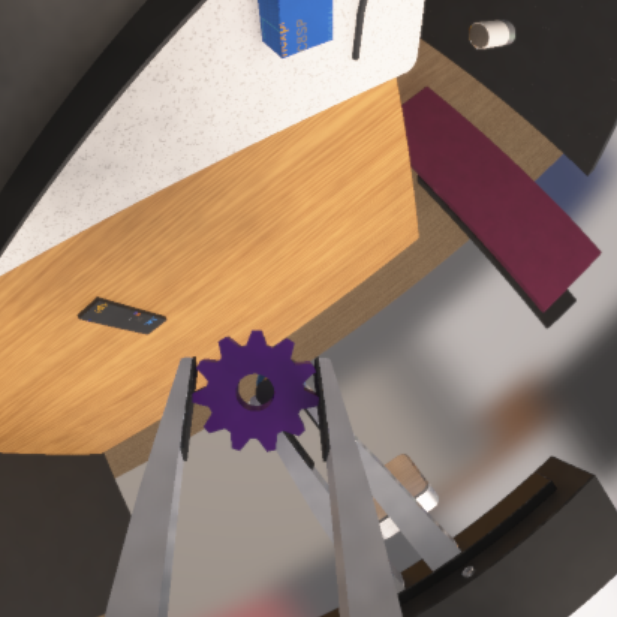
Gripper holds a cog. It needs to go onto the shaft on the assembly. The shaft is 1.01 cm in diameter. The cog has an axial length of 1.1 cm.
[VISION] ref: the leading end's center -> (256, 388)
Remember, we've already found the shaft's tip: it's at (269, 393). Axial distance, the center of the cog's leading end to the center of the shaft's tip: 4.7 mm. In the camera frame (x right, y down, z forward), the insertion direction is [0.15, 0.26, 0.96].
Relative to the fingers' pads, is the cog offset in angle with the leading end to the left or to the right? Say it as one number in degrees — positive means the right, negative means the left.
2.7
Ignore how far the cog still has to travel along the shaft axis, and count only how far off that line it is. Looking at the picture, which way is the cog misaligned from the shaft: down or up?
Up
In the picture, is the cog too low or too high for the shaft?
It's too high in the picture.
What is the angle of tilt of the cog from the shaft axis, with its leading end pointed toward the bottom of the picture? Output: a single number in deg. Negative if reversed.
0.1
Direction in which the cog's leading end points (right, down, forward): [0.06, 0.26, 0.96]
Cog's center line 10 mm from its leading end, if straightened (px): (252, 392)
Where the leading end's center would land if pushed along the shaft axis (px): (258, 386)
